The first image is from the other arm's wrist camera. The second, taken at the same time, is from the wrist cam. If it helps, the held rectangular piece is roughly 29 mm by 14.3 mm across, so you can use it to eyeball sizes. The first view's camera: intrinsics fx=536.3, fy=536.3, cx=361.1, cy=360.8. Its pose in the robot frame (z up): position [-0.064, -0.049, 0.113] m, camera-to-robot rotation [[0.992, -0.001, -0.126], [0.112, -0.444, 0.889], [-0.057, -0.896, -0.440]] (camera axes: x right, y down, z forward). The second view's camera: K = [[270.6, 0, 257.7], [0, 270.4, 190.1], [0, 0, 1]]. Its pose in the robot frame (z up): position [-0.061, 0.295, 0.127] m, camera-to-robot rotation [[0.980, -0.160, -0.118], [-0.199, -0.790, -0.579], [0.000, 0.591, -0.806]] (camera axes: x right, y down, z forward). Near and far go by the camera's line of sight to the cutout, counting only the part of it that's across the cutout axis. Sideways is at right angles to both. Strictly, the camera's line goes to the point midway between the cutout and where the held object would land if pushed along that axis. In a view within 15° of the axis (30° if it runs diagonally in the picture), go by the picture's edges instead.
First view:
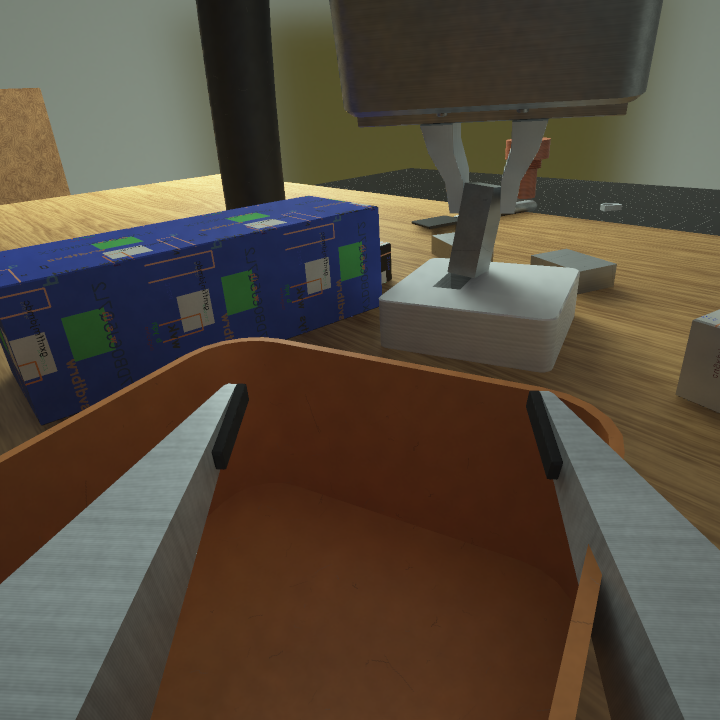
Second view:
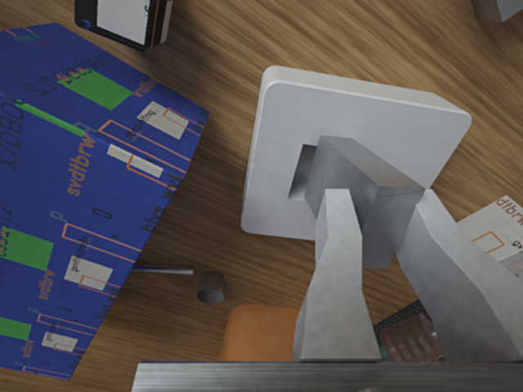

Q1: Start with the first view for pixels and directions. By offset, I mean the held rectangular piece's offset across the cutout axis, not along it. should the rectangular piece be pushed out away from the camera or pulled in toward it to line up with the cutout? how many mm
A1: pulled in toward the camera, 4.2 mm

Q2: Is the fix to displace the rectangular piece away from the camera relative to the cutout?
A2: No

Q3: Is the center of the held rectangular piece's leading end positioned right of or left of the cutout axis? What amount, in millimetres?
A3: Right, 6.8 mm

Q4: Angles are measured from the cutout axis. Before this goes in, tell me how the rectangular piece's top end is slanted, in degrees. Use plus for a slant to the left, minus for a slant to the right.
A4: -10°

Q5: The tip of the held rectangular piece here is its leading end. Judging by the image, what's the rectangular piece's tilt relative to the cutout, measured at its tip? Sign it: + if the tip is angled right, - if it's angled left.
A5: -10°

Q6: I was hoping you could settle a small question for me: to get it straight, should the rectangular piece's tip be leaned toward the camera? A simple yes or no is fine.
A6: No

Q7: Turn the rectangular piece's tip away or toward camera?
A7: away

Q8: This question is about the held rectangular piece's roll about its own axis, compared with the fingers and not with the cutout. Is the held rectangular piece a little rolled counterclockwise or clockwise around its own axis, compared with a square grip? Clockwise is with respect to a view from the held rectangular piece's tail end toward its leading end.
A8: Clockwise

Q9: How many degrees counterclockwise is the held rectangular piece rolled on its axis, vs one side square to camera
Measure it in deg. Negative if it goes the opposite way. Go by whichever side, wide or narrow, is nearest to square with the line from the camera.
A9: -14
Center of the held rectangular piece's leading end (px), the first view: (468, 271)
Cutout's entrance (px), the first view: (455, 279)
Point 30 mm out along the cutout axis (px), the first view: (456, 221)
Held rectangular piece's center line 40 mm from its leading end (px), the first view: (485, 192)
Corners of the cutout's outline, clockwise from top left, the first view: (432, 286), (451, 270), (476, 272), (460, 289)
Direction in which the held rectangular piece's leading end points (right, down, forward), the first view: [-0.13, 0.92, 0.38]
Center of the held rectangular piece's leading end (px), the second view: (327, 169)
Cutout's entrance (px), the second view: (310, 175)
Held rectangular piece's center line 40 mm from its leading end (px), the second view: (377, 224)
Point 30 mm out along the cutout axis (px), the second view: (323, 220)
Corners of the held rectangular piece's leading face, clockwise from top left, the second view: (319, 135), (352, 138), (333, 199), (303, 197)
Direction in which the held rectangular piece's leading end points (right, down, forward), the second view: [-0.16, -0.48, 0.86]
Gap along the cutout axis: 3.2 mm
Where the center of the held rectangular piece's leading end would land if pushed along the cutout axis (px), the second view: (325, 165)
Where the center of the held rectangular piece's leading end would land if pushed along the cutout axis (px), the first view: (468, 277)

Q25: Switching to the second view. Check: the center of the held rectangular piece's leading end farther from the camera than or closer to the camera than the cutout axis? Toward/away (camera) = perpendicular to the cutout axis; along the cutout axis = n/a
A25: Closer

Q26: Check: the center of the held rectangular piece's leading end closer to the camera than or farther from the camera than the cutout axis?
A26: Closer
